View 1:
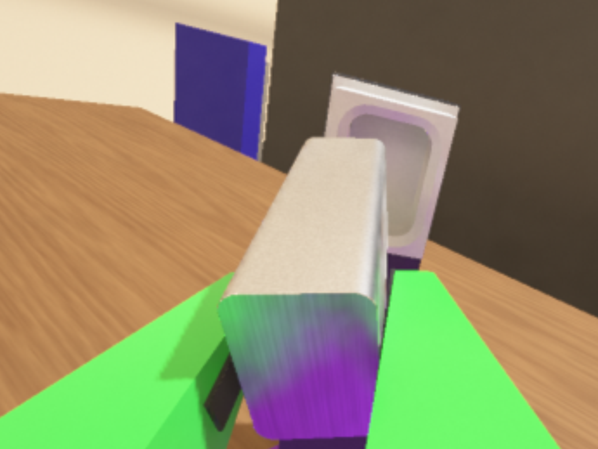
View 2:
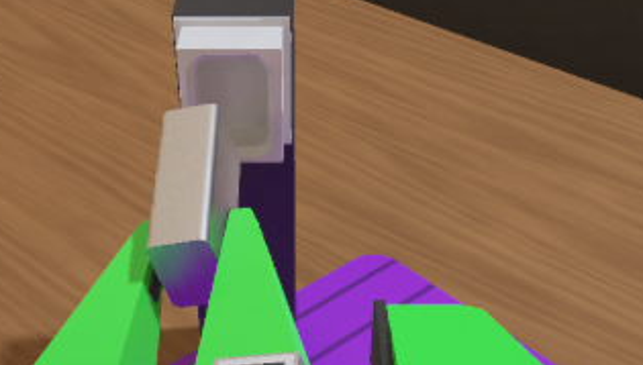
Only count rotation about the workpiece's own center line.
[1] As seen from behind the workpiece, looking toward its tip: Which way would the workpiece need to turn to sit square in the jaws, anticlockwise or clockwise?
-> anticlockwise
